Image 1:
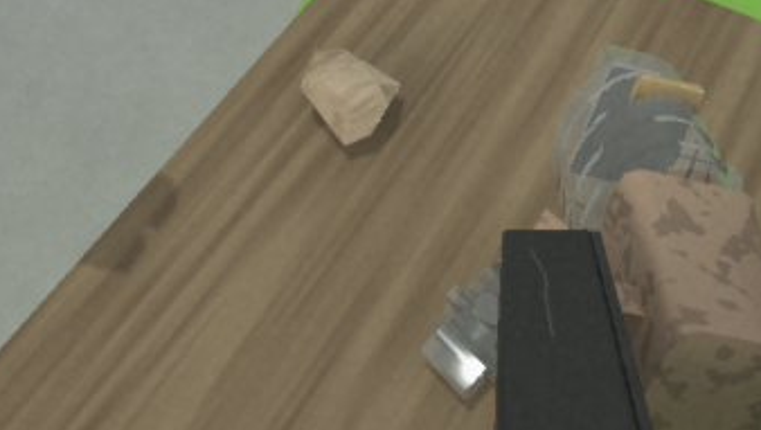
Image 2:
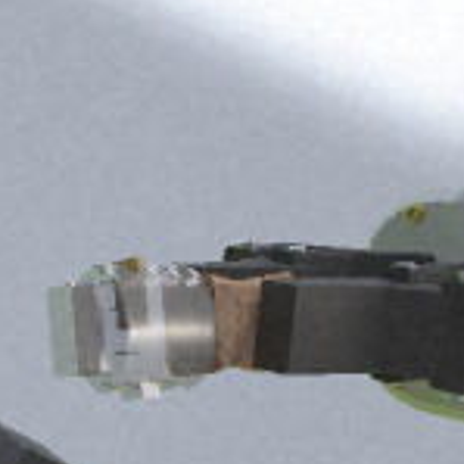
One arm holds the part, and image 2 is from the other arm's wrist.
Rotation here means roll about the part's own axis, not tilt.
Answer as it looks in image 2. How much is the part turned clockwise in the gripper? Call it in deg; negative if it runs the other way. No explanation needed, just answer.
-15
